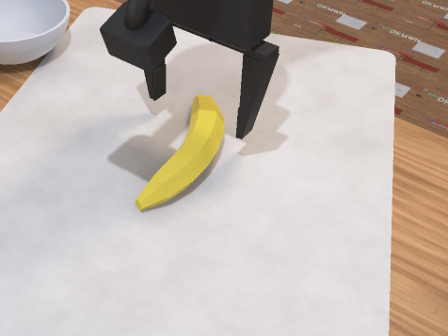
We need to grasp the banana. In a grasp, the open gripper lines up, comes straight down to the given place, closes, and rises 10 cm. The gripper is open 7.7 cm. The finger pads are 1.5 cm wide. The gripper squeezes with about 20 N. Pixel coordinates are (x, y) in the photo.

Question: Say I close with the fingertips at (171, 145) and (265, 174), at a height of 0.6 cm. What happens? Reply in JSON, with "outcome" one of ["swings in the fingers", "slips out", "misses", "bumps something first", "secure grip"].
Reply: {"outcome": "secure grip"}
